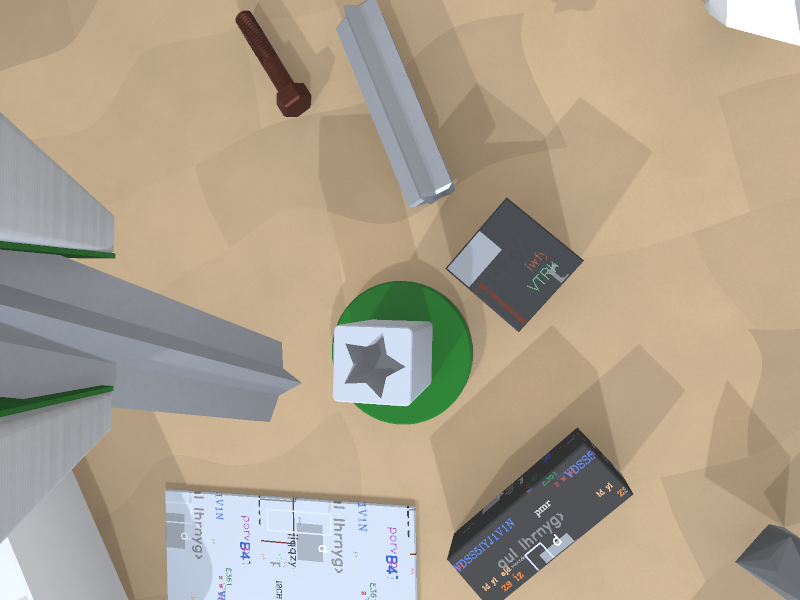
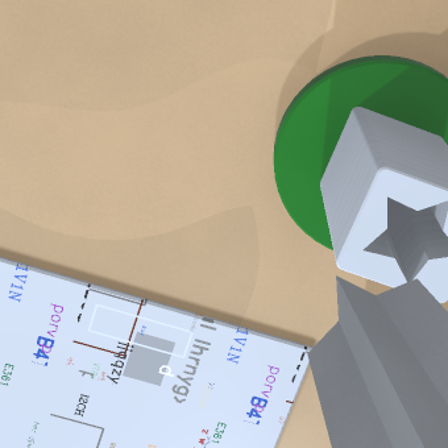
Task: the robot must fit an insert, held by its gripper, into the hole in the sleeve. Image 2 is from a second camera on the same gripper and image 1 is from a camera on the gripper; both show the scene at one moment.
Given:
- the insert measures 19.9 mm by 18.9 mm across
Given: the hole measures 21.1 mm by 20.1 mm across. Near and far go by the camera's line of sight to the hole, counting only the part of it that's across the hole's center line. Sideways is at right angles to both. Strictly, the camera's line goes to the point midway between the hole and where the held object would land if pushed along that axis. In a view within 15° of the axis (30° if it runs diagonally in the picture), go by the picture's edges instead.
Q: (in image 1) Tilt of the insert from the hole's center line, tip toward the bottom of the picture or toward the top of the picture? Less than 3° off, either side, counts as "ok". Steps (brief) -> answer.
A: Tip at (266, 381)
50 mm back along its center line: (111, 344)
If it were straight, that would be at (118, 430)
The difference has a component of 84.4 px toward the top of the picture
At about 6.15 px/mm, that's 84.4 / 6.15 = 13.7 mm
Its rear end leans asin(13.7 / 50) = 16° that way, so its tip points toward the bottom of the picture
Answer: Down

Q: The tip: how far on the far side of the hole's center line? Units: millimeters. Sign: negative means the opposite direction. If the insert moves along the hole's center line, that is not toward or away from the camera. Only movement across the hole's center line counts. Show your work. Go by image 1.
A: Image 1: tip at (266, 381), hole at (371, 365)
Image 2: tip at (372, 331), hole at (414, 237)
Let g be the gap along the axis, d the offset away from image 1's camera, and s the offset downward in image 1
s ≈ -6.5 mm
In image 1 it looks 25.7 mm out along the axis: 0.3 g + 0.95 d + 0.06 s = 25.7
In image 2 it looks 10.2 mm out along the axis: 0.52 g - 0.33 d + 0.79 s = 10.2
Solving: g = 39.1 mm, d = 15.1 mm
Answer: 15.1
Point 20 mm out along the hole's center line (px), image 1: (352, 374)
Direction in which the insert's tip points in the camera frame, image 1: [0.27, 0.27, 0.92]
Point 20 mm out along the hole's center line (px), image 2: (438, 293)
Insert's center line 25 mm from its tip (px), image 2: (416, 411)
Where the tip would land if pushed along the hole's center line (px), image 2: (342, 212)
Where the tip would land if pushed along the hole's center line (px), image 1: (323, 362)

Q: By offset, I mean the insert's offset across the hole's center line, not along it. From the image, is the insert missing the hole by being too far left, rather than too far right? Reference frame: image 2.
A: Yes
